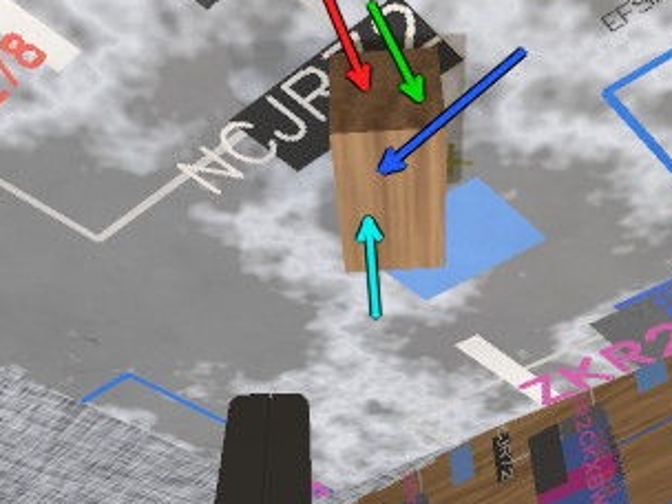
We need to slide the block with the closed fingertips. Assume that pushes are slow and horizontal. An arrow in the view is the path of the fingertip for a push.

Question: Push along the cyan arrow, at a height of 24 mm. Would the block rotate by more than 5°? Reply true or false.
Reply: true
